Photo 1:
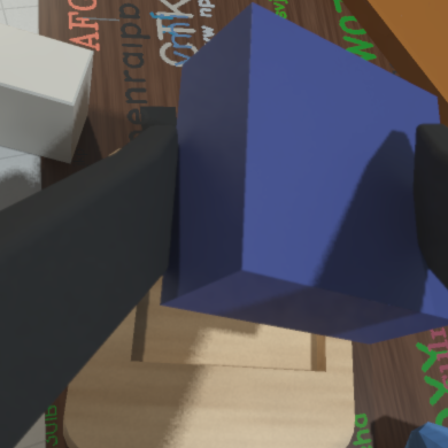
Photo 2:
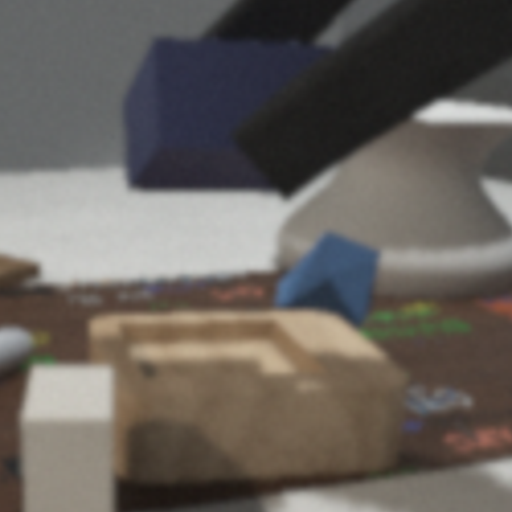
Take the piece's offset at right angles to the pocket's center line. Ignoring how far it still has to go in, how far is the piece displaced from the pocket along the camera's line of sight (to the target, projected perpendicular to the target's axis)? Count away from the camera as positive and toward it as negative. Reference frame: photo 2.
-2.0 mm
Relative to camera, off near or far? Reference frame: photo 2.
Near
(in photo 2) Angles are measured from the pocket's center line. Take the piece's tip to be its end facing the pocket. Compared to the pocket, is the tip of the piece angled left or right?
Right.
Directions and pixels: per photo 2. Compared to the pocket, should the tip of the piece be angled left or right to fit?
Left.
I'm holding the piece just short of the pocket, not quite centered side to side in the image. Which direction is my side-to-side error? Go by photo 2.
Rightward.
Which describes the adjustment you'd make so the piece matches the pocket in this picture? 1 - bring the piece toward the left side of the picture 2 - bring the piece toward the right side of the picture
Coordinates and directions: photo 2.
1
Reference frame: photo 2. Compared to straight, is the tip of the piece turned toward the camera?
Yes
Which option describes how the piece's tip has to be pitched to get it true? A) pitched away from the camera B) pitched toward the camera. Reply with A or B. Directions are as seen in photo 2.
A
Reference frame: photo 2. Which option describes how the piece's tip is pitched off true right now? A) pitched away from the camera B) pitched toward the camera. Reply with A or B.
B
